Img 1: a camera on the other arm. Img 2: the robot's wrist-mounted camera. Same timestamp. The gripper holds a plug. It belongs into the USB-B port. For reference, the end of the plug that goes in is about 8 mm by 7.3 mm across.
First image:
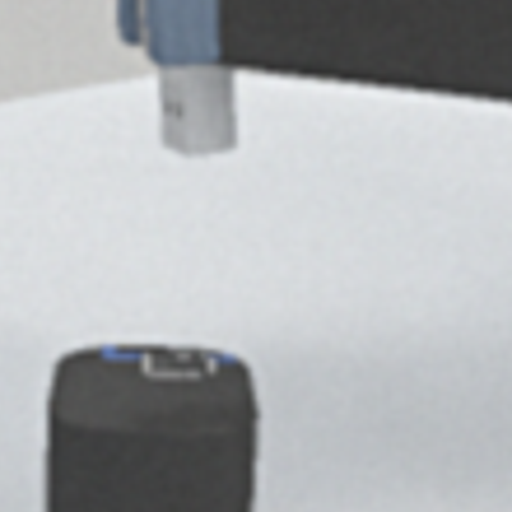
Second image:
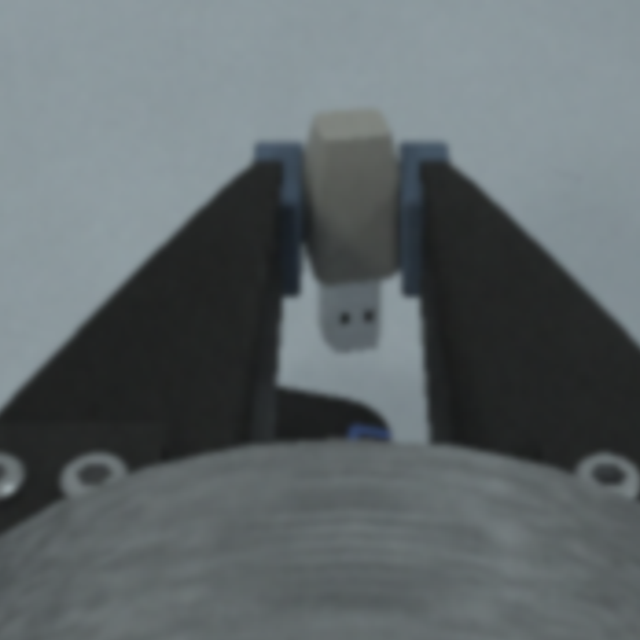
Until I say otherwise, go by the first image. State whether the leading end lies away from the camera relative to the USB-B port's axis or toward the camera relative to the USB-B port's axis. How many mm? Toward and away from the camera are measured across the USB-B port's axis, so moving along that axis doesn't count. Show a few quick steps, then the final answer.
The first image: leading end at (201, 148), USB-B port at (179, 364)
The second image: leading end at (351, 337), USB-B port at (323, 467)
Let g be the gap along the axis, d the offset away from the first image's camera, and s the offset to the right in the first image
s ≈ 1.7 mm
In the first image it looks 27.5 mm out along the axis: 0.96 g + 0.27 d = 27.5
In the second image it looks 3.0 mm across the axis (right is positive): 0.98 d - 0.21 s = 3.0
Solving: g = 27.7 mm, d = 3.4 mm
Answer: away, 3.4 mm
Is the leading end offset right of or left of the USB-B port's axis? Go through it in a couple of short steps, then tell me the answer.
Leading end at (201, 148), USB-B port at (179, 364)
Gap along the axis ≈ 27.7 mm
Pushed straight in, it lands at (193, 357)
Its miss has a component of 13.0 px right
Scale that way ≈ 7.75 px/mm
Offset = 13.0 / 7.75 = 1.7 mm
Answer: right
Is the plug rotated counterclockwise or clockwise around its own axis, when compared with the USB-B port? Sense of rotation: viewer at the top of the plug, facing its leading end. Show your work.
Across its leading end, its midline runs from (174, 152) to (227, 145)
Matched to the USB-B port, that would run from (172, 150) to (230, 147)
So it's rolled about 23° counterclockwise
Answer: counterclockwise
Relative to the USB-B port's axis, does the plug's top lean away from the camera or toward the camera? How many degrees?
toward, 4 degrees
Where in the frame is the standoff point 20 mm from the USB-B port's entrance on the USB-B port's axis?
(185, 212)
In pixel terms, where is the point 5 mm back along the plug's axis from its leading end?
(199, 110)
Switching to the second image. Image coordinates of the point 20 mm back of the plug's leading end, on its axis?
(351, 211)
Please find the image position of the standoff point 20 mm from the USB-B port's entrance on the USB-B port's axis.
(328, 366)
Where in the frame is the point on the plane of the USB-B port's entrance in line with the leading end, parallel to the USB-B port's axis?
(342, 479)
